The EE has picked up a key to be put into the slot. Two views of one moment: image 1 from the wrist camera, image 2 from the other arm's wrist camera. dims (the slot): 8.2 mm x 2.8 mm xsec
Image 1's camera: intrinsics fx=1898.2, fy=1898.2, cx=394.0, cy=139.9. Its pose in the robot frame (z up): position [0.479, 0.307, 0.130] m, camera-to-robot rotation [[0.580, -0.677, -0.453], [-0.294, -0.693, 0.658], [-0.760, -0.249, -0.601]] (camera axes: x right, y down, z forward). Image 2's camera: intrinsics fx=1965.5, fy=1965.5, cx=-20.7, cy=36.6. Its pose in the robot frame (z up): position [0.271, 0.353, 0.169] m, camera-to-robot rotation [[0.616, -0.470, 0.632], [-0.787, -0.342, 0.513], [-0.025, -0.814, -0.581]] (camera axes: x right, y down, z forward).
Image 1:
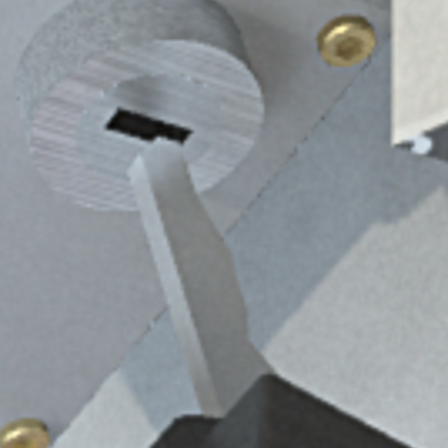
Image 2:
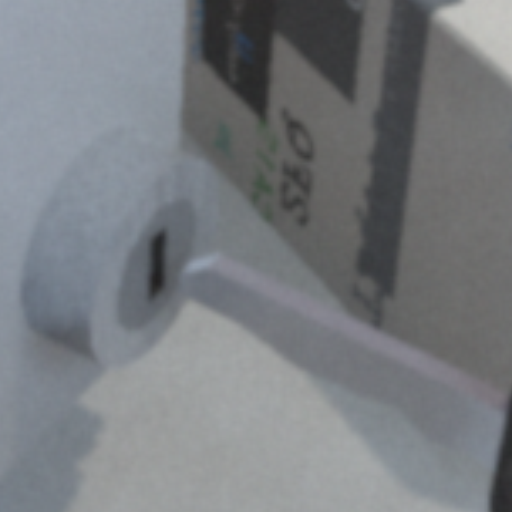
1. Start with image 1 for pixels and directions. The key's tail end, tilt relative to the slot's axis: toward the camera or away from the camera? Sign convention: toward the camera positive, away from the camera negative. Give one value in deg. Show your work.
If it were straight, the key would be seen about 47° from end-on
It's seen about 47° from end-on
Its tail end leans 47 - 47 = 0°
=> 0

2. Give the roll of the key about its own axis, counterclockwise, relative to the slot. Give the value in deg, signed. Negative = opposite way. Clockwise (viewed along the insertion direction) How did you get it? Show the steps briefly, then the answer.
Across its leading end, its midline runs from [151, 145] to [172, 151]
Matched to the slot, that would run from [151, 145] to [172, 151]
So it's rolled about 0°
=> 0
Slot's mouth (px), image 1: [148, 129]
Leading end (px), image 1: [161, 148]
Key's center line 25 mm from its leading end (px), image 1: [231, 363]
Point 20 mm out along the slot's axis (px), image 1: [198, 292]
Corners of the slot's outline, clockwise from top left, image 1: [118, 107], [193, 130], [178, 150], [103, 128]
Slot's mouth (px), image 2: [156, 264]
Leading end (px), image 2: [184, 277]
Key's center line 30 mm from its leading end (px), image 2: [477, 423]
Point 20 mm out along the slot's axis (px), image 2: [344, 355]
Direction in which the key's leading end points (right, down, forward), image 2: [-0.79, -0.36, 0.50]
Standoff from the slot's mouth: 2.8 mm
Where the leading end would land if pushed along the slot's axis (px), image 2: [159, 265]
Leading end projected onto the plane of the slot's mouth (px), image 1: [155, 126]

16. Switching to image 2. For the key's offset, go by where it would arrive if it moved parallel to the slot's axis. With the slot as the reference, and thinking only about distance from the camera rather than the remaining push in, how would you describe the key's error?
Further from the camera than the target
